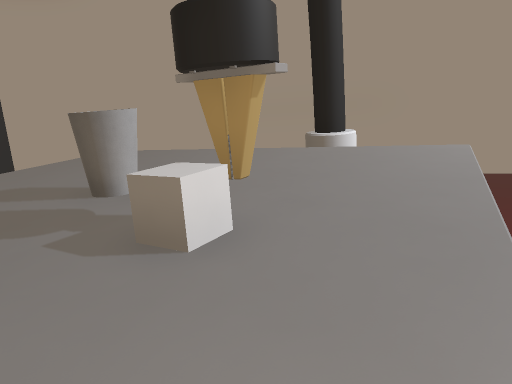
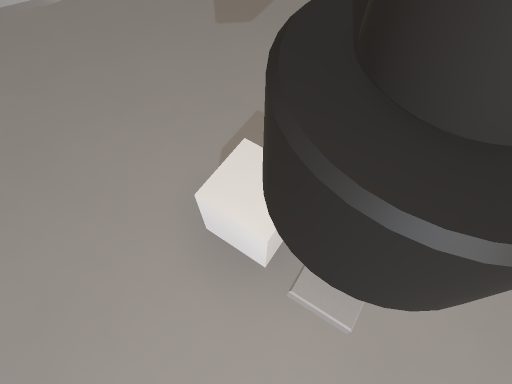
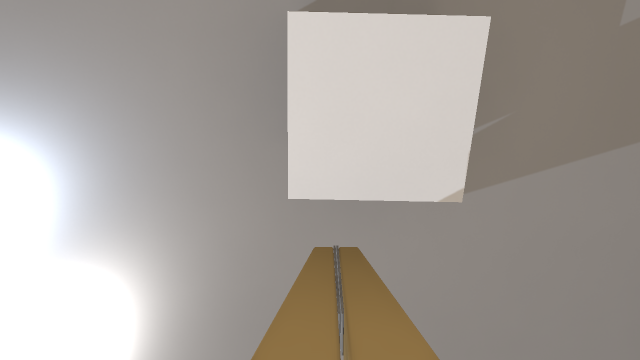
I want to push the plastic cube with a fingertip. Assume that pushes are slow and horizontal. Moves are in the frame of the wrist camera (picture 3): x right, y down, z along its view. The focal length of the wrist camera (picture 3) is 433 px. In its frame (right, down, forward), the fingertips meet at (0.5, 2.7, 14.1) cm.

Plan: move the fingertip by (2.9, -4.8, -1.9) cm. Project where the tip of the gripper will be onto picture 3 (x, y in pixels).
(440, 105)

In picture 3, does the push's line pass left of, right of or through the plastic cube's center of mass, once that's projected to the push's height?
Right of it

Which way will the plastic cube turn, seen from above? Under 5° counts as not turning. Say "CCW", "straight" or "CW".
CCW

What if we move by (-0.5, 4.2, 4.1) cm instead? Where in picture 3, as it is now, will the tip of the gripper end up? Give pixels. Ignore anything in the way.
(320, 345)
